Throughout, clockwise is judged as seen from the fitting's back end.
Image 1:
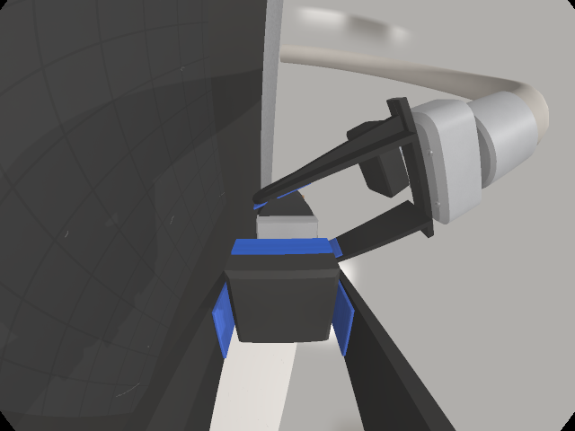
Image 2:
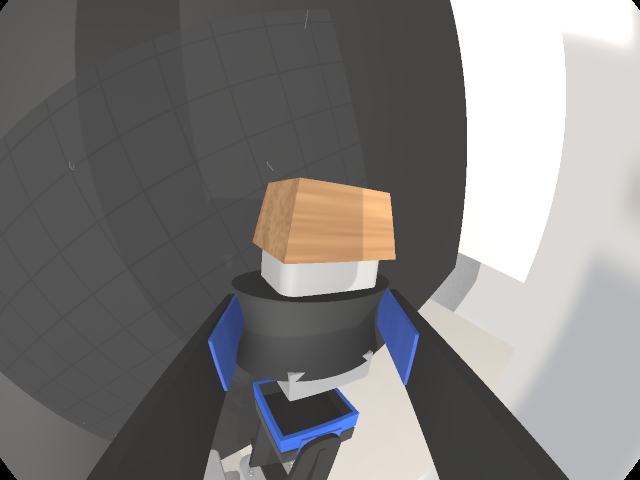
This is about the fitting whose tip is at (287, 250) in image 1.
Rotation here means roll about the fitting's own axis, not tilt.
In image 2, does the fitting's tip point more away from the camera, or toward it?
away
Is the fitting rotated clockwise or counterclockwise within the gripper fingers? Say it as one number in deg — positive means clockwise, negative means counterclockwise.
-27.5
